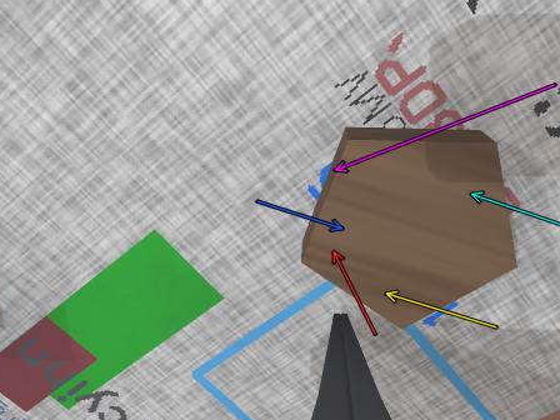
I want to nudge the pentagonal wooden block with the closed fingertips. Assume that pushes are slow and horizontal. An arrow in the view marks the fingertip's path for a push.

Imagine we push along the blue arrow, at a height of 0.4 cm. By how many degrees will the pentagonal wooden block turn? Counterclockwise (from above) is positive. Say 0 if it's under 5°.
12
